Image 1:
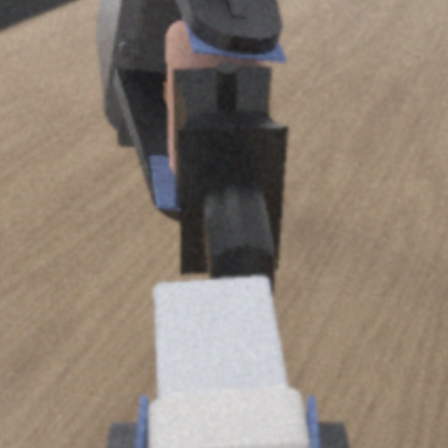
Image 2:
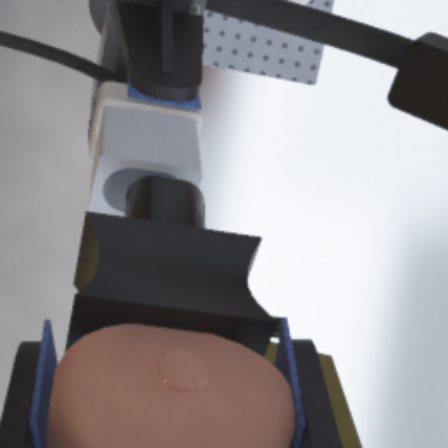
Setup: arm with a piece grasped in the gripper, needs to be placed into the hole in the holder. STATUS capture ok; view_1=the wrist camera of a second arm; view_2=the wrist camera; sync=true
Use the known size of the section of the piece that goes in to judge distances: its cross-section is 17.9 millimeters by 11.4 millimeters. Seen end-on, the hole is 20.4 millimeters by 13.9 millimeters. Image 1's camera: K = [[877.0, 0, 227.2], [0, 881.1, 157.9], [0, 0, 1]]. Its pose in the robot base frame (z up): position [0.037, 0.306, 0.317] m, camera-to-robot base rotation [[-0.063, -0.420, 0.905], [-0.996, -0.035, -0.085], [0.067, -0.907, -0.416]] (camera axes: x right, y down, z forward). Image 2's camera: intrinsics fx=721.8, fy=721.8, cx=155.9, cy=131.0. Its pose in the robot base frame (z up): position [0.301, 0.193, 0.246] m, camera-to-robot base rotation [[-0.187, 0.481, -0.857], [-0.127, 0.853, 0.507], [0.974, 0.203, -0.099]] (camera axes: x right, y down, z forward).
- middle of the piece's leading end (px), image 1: (243, 282)
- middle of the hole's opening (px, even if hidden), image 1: (212, 332)
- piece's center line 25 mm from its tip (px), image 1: (229, 192)
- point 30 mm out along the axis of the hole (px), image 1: (200, 216)
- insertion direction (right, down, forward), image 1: [0.09, 0.60, -0.79]
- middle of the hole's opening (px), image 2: (144, 193)
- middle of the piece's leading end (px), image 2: (165, 196)
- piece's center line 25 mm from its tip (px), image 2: (165, 274)
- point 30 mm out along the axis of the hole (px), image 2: (144, 283)
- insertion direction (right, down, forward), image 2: [-0.02, -0.55, 0.83]
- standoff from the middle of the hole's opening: 7.8 mm
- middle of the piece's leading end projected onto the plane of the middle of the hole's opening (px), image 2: (164, 175)
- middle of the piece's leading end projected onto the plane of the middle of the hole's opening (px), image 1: (248, 315)
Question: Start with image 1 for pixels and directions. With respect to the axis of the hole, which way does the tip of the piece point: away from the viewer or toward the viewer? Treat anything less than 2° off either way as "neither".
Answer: neither
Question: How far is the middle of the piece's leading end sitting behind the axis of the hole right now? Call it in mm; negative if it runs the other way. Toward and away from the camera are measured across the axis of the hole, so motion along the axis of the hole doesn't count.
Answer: -3.0
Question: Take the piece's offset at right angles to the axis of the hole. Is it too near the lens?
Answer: Yes
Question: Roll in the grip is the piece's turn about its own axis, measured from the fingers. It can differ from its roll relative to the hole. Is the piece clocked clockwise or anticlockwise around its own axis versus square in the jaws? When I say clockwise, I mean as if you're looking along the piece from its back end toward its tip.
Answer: clockwise
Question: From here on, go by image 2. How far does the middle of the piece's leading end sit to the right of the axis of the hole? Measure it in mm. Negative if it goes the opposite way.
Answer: 4.8
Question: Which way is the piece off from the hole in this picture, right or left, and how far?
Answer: Right, 4.8 mm
